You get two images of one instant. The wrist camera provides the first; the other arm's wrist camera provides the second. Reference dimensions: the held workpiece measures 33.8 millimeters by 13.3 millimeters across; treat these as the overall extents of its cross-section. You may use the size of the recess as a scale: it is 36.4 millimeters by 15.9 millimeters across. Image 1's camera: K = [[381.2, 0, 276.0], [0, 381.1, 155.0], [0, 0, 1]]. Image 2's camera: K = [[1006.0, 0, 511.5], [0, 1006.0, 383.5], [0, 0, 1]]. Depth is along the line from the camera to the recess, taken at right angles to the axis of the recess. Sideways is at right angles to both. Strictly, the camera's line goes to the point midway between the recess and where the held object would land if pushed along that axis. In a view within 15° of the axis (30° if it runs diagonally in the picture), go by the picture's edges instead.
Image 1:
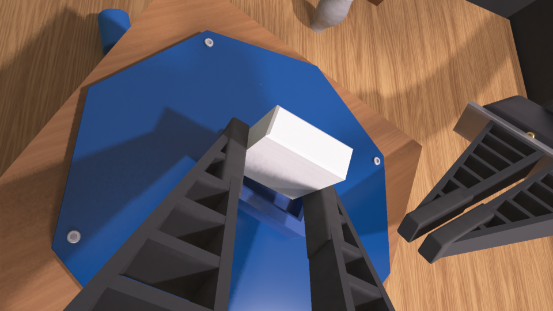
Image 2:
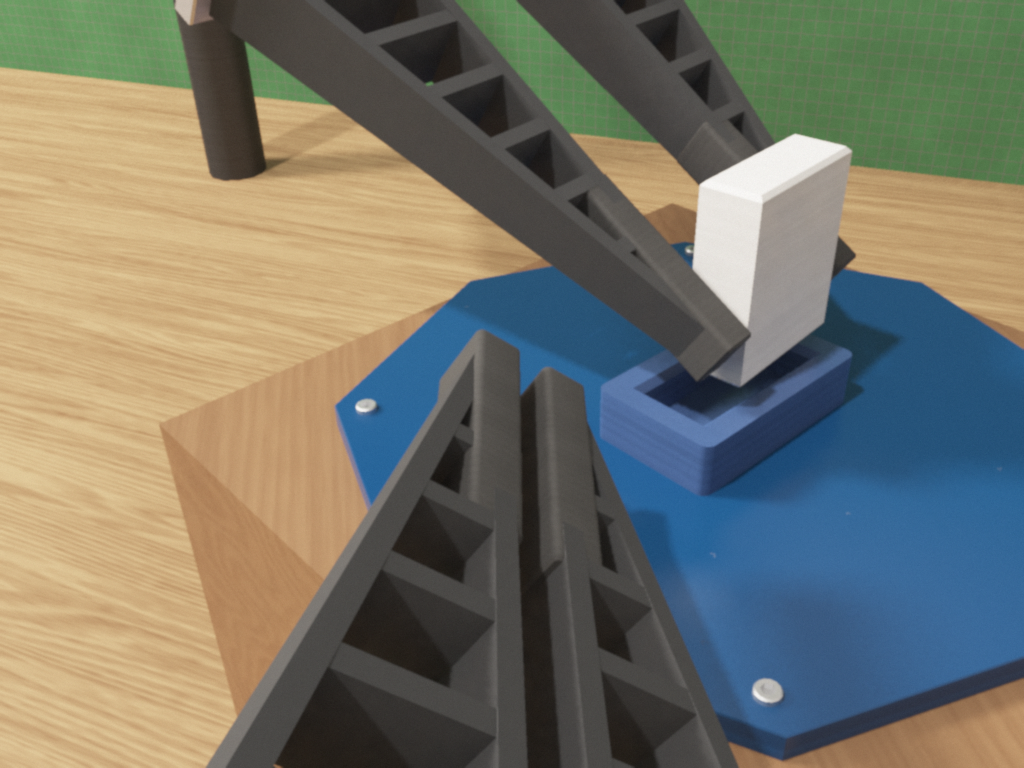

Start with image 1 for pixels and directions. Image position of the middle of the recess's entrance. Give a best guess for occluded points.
[273, 182]

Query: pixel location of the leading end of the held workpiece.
[264, 170]

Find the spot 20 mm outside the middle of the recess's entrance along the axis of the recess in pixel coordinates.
[295, 172]

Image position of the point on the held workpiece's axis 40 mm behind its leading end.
[311, 143]

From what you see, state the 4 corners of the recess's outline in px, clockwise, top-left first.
[247, 147], [311, 188], [299, 217], [232, 176]

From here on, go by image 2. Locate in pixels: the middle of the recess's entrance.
[729, 370]

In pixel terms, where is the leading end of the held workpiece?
[755, 346]

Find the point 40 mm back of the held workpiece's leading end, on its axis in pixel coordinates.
[778, 168]

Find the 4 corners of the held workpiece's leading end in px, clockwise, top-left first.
[691, 367], [771, 310], [816, 326], [738, 386]

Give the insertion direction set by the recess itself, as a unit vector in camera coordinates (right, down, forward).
[0.02, 0.84, 0.55]

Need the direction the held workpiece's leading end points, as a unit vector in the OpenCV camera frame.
[0.02, 0.84, 0.55]

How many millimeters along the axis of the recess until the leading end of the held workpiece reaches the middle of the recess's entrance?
3.2 mm

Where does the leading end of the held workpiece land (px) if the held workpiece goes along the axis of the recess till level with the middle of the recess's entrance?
[754, 359]

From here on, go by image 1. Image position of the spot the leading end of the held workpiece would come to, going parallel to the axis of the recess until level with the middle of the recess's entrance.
[261, 172]

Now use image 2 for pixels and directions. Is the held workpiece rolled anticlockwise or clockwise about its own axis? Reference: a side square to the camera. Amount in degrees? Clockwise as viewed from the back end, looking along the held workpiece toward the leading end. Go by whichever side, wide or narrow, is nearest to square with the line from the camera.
clockwise, 28°

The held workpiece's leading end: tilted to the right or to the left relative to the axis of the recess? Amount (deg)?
0°

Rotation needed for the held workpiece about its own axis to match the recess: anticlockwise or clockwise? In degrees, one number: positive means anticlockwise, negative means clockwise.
-5

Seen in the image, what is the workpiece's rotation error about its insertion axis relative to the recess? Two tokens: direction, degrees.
anticlockwise 5

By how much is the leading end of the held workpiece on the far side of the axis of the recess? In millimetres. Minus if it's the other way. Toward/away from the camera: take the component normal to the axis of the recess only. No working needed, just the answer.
5.6

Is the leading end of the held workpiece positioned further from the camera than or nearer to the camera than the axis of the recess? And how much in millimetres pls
further, 5.6 mm
